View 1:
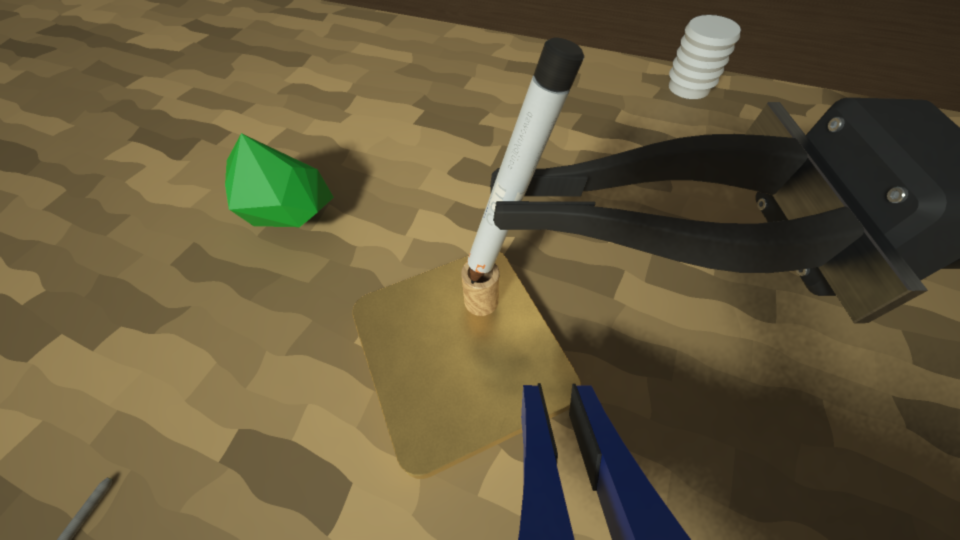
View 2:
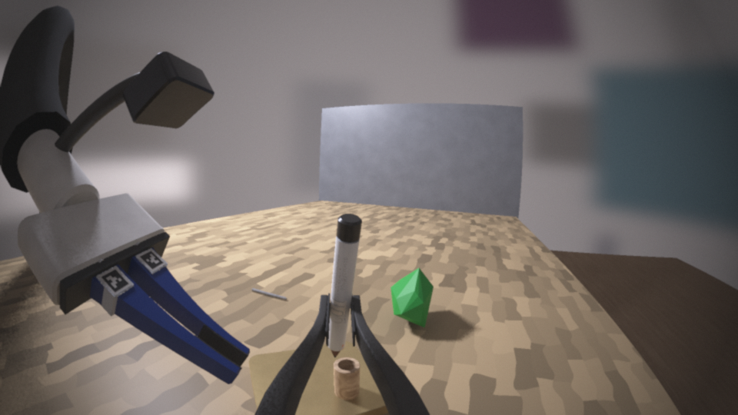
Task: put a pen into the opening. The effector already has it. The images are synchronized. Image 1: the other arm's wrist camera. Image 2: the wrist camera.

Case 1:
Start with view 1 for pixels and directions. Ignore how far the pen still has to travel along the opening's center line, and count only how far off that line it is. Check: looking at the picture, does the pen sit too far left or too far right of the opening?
Too far left

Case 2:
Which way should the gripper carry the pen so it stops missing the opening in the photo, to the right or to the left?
It should carry it to the right.

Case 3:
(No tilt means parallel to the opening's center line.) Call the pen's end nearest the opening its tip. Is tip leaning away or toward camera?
toward

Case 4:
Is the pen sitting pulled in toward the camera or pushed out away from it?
Pulled in toward the camera, 7.6 mm.

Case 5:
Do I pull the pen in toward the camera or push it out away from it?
Push it out away from the camera, 7.6 mm.

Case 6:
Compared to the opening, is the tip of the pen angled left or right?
Left.
